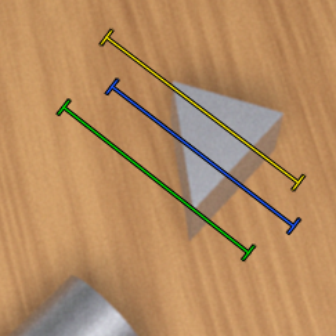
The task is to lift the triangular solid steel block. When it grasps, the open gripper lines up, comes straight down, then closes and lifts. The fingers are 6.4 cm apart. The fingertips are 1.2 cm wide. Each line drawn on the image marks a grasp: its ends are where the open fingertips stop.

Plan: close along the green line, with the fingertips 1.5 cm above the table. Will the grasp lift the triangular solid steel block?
Yes.
